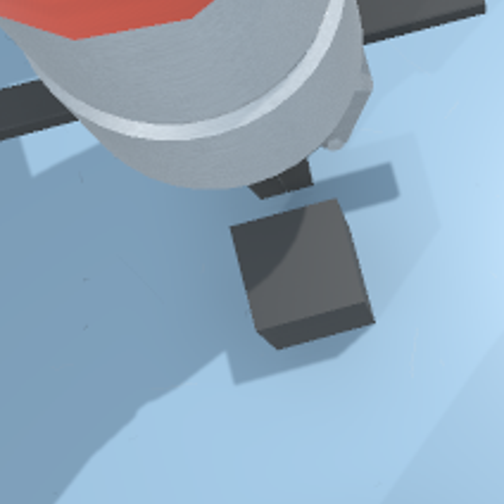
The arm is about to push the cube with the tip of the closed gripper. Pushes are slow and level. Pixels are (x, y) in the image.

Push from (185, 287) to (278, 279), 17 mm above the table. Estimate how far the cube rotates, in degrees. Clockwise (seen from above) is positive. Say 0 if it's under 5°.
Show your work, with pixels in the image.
In the image, it goes mostly right.
The center of mass is at (305, 277).
The push's line passes through the center of mass.
Pushing right, through the center of mass, slides it with almost no turn.
Answer: 0
